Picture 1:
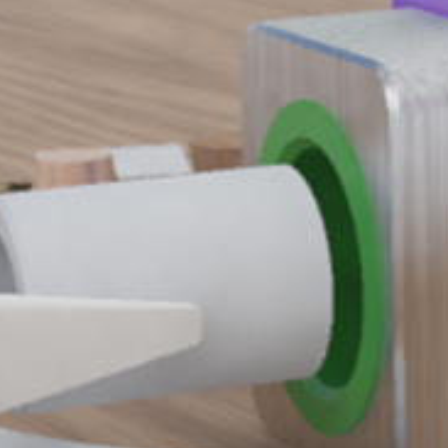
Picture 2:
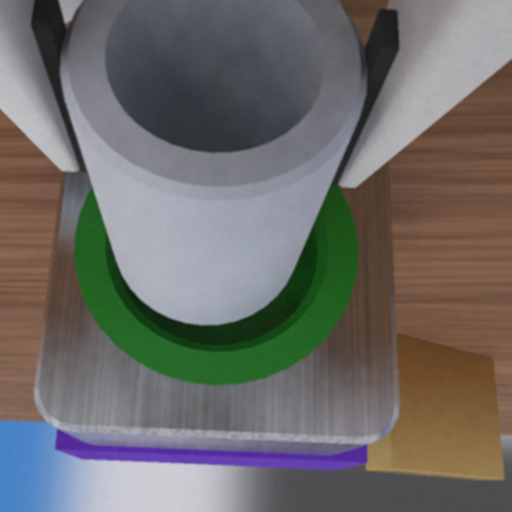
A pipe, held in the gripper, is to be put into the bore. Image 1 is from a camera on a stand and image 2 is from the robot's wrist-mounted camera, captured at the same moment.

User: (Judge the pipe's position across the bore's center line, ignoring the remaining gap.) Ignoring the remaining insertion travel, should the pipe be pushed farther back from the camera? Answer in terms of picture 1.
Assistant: Yes.
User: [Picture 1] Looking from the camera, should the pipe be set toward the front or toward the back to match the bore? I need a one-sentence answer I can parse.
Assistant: It should be set toward the back.
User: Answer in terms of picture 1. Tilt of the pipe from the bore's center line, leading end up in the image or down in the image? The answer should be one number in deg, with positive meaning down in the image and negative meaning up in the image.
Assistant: 0
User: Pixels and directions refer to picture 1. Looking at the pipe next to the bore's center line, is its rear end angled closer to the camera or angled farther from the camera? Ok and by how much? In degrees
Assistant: 0°
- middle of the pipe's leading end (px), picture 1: (292, 272)
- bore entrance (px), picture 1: (312, 269)
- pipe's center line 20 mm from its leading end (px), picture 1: (190, 284)
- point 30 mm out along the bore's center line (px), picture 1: (160, 287)
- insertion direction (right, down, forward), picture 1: [0.95, -0.14, 0.29]
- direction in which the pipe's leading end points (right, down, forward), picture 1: [0.95, -0.14, 0.29]
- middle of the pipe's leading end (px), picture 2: (206, 235)
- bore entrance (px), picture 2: (217, 243)
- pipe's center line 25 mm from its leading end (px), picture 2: (209, 177)
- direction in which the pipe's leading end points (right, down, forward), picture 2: [-0.05, 0.30, 0.95]
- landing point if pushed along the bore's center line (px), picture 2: (206, 245)
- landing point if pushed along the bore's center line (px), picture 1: (317, 269)
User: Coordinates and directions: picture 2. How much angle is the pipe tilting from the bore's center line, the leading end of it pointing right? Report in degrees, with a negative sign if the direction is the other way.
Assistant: 0
